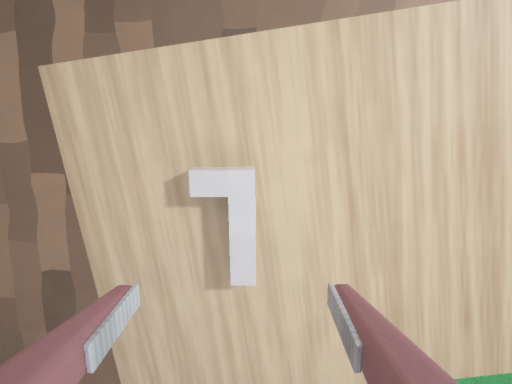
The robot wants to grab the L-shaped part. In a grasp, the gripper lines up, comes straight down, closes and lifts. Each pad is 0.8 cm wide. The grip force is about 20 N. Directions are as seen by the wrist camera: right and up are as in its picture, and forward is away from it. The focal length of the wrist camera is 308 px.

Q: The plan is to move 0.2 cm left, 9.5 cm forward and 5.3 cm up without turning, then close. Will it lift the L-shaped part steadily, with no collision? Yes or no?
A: No

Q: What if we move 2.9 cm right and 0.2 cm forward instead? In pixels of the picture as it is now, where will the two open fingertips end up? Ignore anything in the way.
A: [219, 292] and [405, 291]

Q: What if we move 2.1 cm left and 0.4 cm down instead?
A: [83, 305] and [270, 304]

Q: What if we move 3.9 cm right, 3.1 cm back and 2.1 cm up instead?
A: [245, 252] and [504, 250]

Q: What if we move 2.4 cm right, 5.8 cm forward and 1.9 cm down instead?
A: [223, 293] and [346, 293]

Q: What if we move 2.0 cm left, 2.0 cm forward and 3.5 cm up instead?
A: [111, 196] and [269, 195]

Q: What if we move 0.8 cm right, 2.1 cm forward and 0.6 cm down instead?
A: [176, 290] and [335, 290]

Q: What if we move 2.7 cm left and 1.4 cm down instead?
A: [65, 332] and [252, 332]
